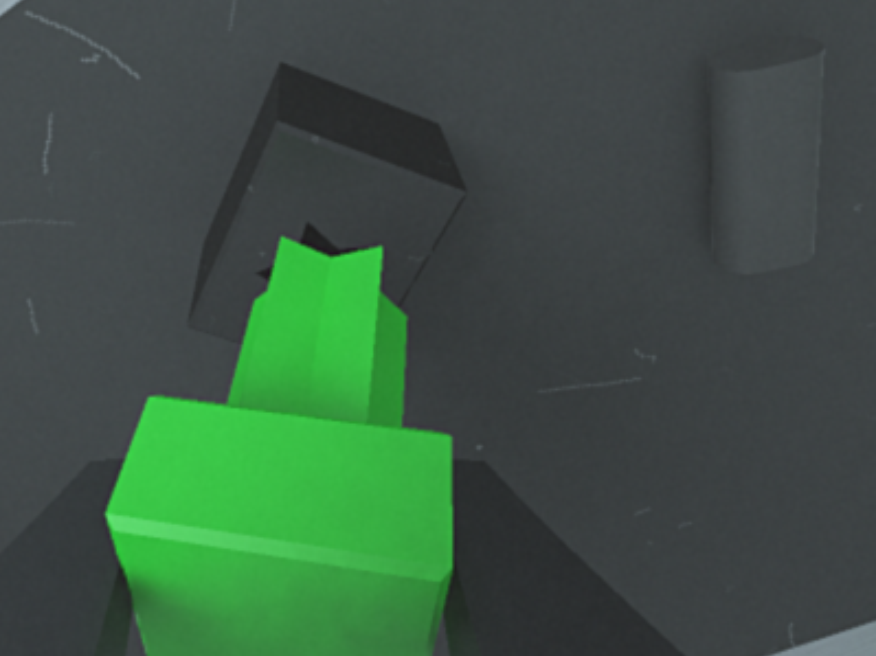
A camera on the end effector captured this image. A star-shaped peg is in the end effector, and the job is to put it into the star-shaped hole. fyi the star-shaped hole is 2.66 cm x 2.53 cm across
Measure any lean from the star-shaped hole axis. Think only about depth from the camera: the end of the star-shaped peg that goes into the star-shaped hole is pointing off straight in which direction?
Toward the camera
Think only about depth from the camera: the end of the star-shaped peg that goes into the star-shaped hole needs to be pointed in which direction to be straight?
Away from the camera
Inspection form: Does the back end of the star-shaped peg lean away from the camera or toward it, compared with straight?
The back end leans 9° away from the camera.
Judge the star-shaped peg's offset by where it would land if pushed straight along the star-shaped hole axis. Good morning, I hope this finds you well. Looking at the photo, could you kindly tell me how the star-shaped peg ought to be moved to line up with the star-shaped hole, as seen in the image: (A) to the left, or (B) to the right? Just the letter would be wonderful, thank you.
A
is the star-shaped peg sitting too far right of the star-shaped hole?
yes
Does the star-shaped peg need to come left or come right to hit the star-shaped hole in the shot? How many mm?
Left, 1.2 mm
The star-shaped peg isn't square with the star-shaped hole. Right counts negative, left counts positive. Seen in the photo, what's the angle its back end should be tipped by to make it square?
-9°
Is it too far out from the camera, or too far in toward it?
Too far in toward the camera, 19.2 mm.
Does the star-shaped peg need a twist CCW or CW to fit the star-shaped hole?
It needs a 22° twist CW.
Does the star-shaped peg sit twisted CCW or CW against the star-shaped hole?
It sits twisted 22° CCW.
